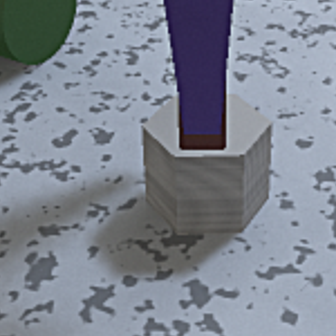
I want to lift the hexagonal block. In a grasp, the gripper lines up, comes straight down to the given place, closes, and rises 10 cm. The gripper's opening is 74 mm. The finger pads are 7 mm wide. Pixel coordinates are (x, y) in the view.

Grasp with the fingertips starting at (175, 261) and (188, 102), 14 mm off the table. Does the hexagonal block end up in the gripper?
Yes
